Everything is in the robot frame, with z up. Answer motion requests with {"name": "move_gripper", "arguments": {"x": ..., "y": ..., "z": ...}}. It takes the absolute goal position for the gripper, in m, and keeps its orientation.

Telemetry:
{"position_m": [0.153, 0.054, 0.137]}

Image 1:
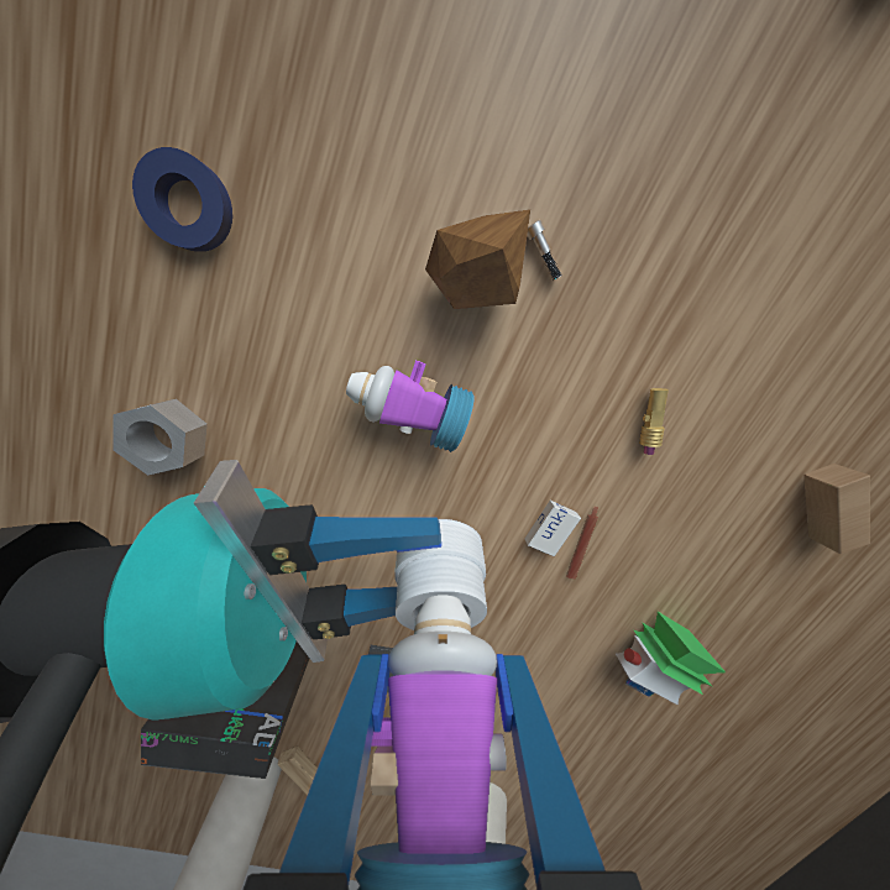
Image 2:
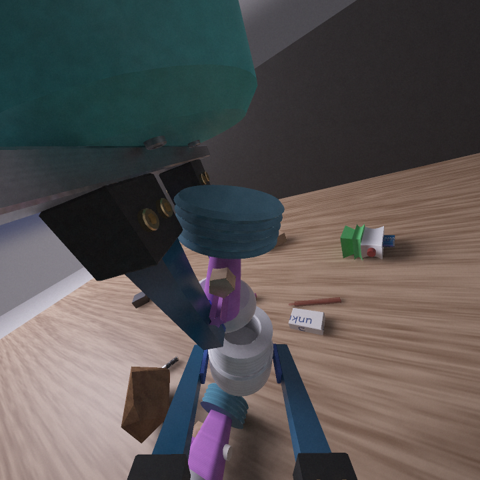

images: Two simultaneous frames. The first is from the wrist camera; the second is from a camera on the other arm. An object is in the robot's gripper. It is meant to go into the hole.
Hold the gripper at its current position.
{"name": "move_gripper", "arguments": {"x": 0.153, "y": 0.054, "z": 0.137}}
